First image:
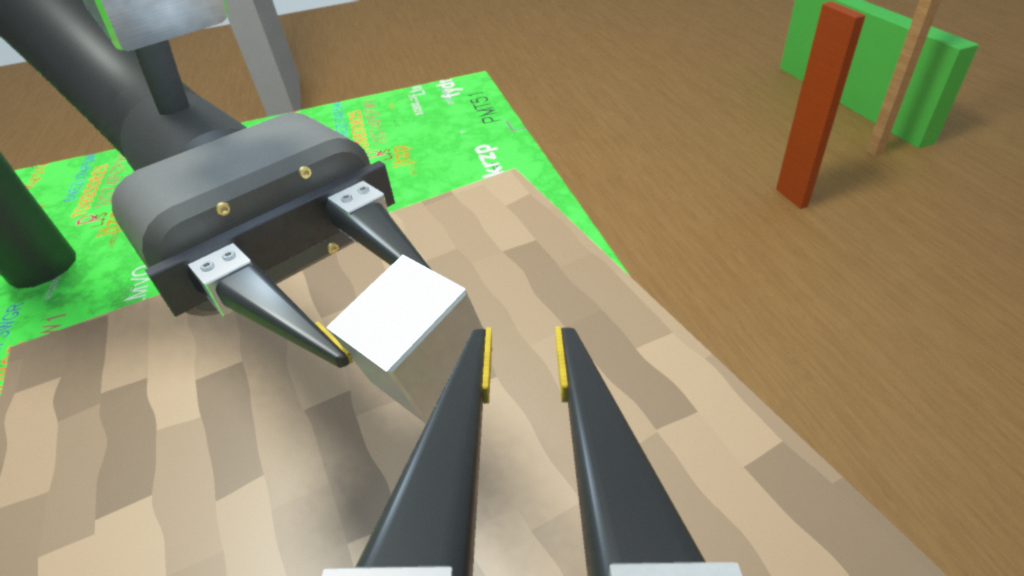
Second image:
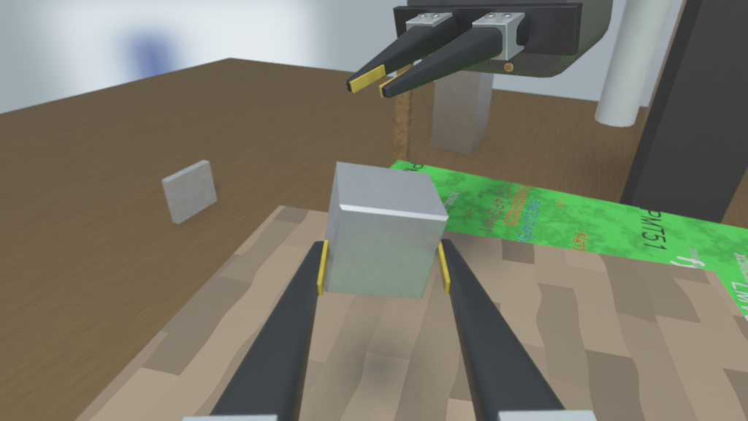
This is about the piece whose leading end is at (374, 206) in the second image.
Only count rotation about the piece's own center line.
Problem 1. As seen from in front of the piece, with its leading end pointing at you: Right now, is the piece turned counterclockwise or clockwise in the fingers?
Counterclockwise
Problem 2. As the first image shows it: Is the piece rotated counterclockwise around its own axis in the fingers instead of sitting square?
Yes
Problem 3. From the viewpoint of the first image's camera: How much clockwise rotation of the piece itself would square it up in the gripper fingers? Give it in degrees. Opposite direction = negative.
12.1
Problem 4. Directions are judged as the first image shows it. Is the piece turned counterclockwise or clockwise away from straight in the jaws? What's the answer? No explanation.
Counterclockwise
